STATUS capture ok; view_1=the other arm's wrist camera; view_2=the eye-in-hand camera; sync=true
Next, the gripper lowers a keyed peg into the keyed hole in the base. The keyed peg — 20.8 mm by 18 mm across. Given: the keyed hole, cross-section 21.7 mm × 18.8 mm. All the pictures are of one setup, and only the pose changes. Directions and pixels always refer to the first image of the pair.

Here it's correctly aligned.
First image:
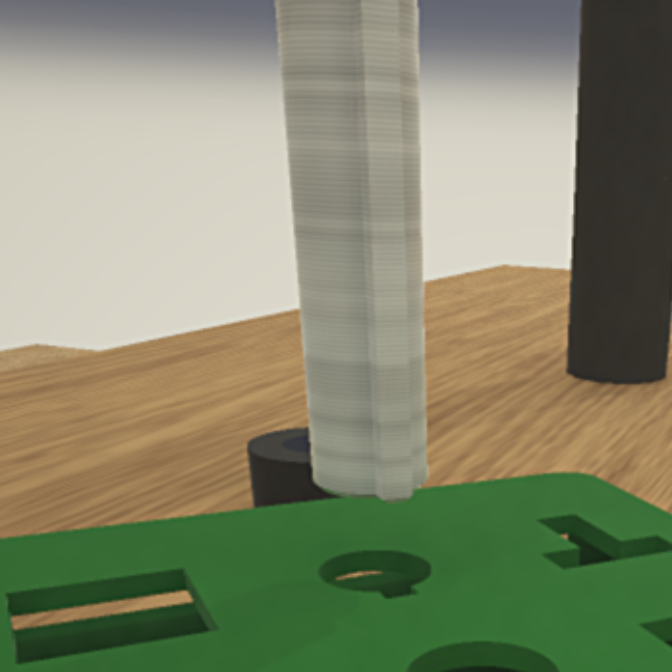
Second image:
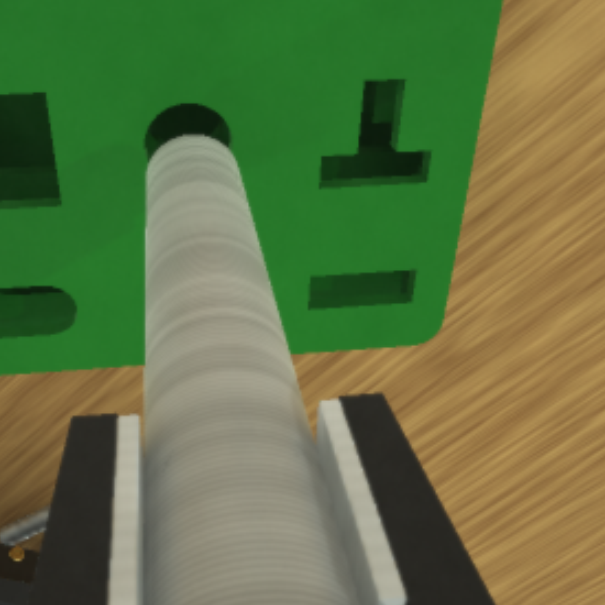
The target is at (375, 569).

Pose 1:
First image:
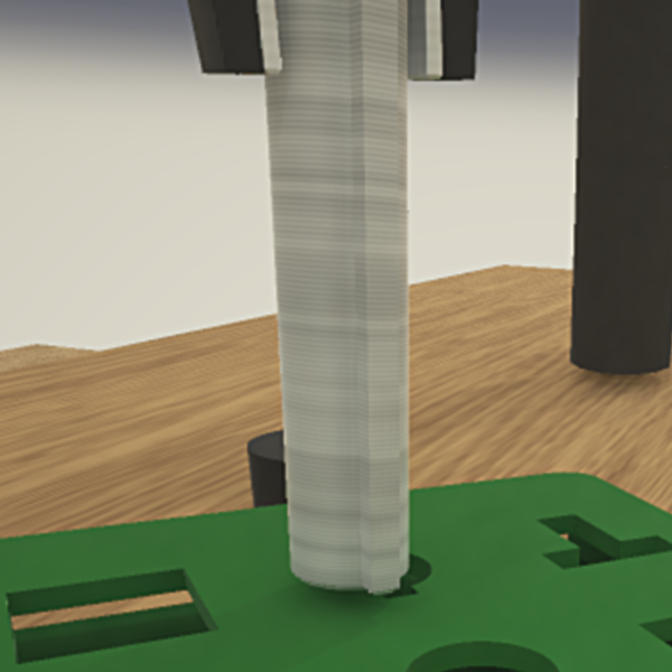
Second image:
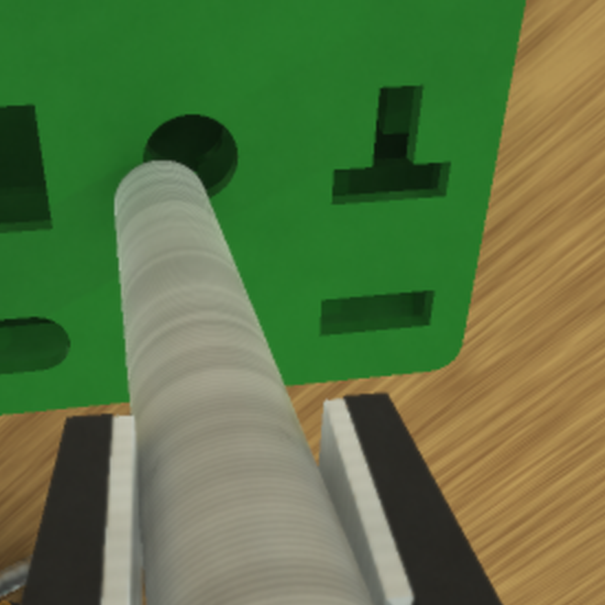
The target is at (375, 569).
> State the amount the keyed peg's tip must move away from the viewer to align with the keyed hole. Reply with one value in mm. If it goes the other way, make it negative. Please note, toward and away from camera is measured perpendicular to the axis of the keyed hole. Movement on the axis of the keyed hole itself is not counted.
+8.8
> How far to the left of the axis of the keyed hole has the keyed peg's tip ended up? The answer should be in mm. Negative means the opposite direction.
+4.0
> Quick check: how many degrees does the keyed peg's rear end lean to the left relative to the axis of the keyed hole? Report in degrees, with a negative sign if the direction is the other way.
-2
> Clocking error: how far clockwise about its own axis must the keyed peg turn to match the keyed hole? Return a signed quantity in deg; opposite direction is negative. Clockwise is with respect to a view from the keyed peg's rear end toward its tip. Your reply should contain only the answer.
+7
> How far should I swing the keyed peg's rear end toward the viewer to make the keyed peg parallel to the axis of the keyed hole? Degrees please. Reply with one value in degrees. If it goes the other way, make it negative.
+3
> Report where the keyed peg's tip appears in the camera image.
(350, 573)

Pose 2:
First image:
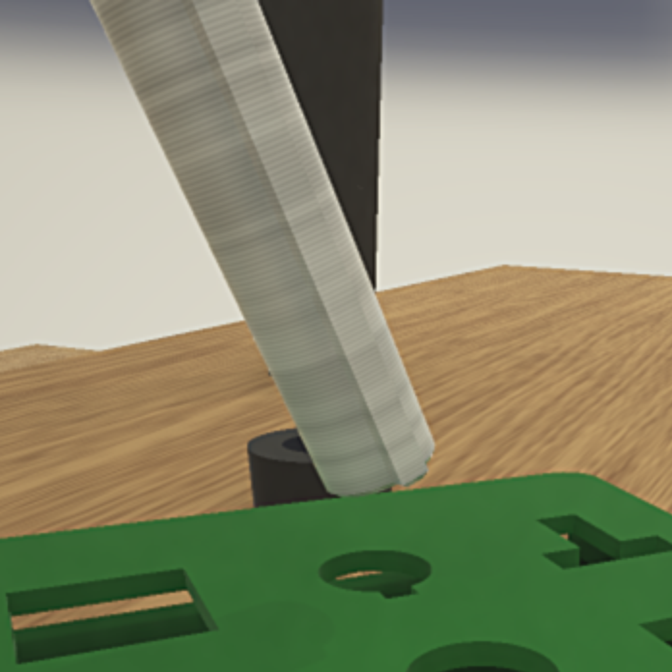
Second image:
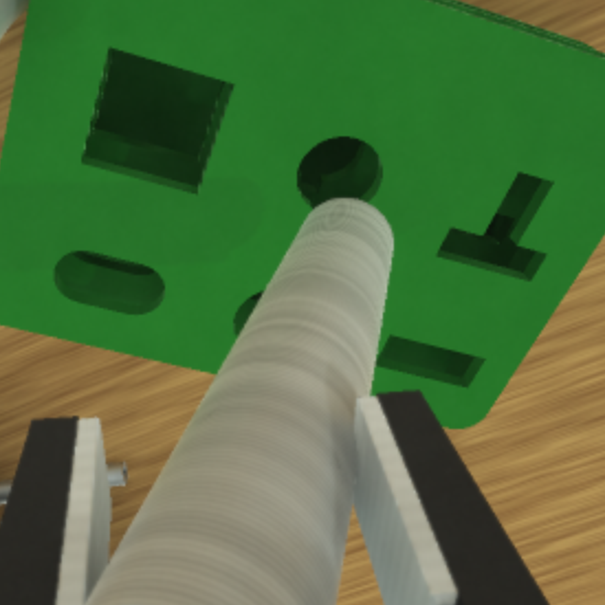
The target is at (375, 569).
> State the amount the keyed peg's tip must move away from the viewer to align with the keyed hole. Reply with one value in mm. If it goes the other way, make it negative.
+5.2
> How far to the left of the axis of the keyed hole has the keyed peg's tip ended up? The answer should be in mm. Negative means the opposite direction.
-1.9
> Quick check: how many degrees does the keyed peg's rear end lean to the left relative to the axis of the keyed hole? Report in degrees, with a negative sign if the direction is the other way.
+21
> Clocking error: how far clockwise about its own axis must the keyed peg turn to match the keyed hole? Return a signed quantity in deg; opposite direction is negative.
+6
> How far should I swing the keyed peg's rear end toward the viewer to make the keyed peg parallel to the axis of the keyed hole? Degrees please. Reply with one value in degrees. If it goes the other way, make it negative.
-4
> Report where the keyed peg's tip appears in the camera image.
(382, 470)

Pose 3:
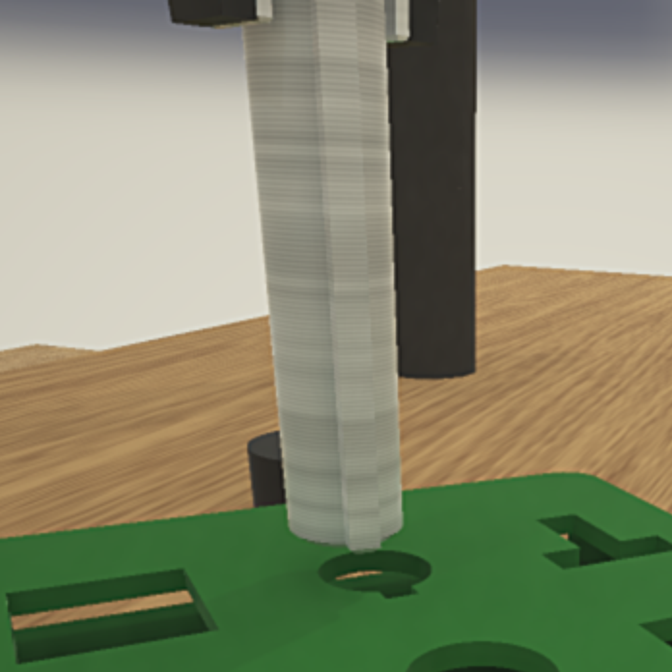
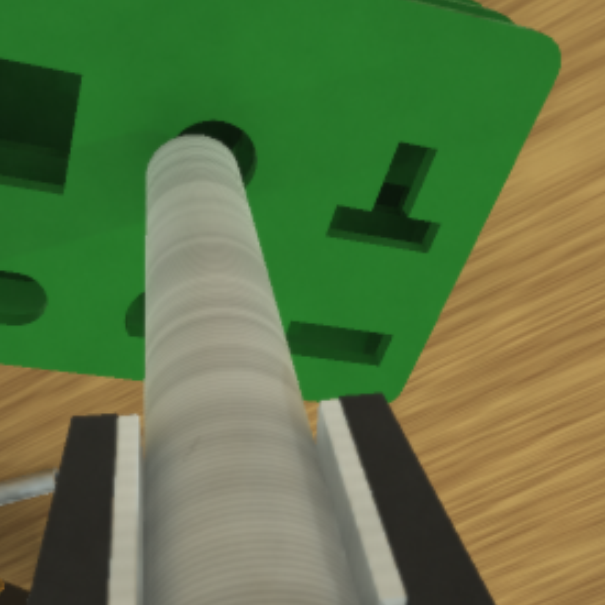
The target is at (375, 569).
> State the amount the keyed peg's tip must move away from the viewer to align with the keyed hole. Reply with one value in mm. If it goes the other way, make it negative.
+1.4
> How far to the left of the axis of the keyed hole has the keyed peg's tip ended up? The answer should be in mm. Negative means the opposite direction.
+4.3
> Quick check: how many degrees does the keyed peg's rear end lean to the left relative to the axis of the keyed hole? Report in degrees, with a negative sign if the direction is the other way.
0
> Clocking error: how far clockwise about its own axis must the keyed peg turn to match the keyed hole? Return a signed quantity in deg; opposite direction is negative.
-4
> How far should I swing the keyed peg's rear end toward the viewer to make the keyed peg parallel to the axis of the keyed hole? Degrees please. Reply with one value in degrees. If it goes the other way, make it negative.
0
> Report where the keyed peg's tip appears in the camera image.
(346, 530)

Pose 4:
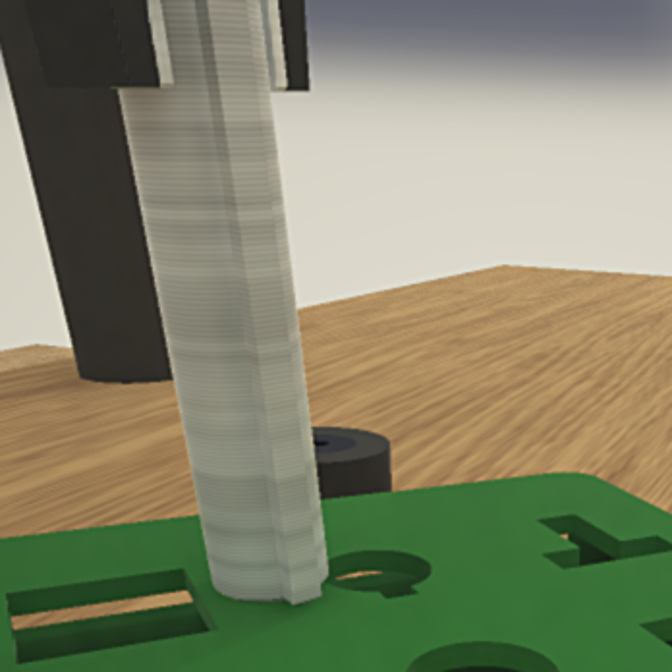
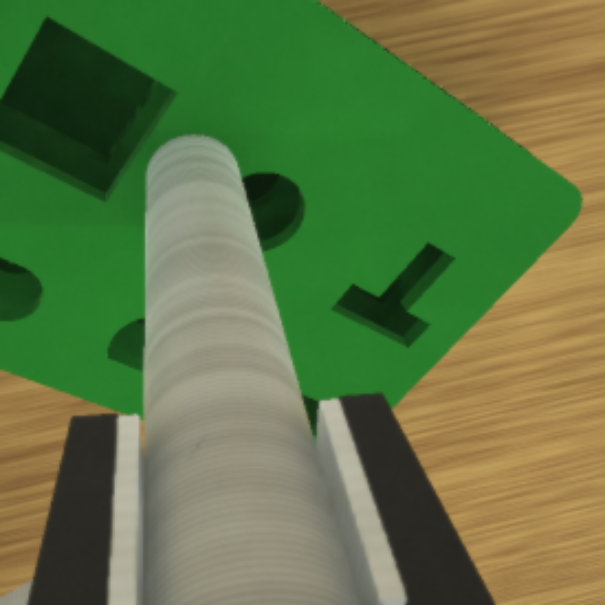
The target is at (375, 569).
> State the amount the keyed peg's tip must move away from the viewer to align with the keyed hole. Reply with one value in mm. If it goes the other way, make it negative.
+4.2
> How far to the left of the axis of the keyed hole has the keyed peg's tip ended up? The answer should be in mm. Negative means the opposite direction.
+16.6
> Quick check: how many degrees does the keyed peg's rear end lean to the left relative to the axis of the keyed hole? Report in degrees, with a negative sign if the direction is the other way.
+2
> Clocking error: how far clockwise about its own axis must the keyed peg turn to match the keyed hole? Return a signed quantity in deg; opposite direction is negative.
+12
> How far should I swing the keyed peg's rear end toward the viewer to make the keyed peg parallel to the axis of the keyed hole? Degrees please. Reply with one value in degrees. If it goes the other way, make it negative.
-2
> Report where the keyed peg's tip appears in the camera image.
(272, 580)

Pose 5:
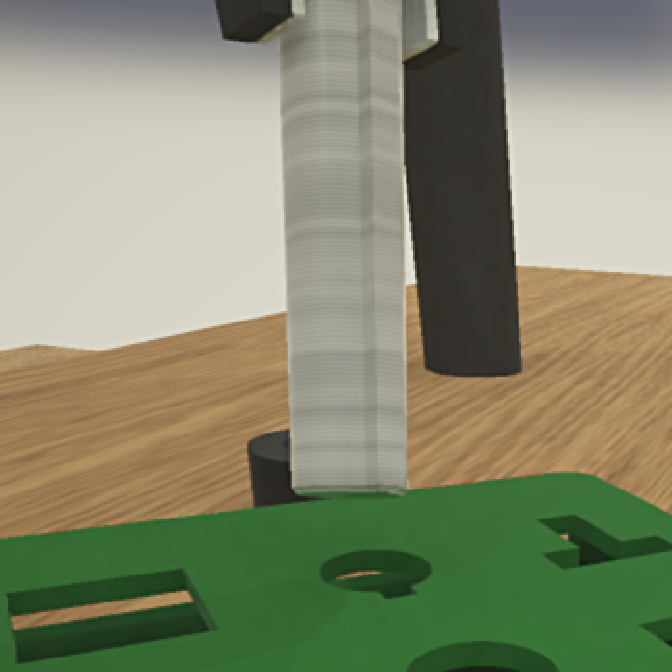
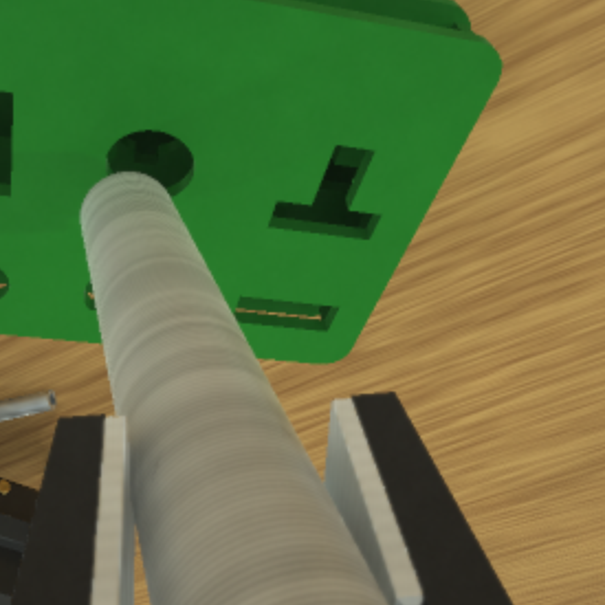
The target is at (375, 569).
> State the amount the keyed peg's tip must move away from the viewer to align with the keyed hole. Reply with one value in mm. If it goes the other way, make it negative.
+2.8
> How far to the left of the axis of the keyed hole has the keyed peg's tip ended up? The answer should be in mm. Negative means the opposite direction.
+3.3
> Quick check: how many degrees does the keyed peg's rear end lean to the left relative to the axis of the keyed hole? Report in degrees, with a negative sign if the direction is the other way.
-2
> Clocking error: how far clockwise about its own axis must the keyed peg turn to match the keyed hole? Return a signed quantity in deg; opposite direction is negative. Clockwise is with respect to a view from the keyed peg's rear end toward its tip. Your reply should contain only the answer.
+12
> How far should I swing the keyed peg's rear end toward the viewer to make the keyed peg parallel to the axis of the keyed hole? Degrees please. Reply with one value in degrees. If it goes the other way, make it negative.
+21
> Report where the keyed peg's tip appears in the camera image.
(350, 495)
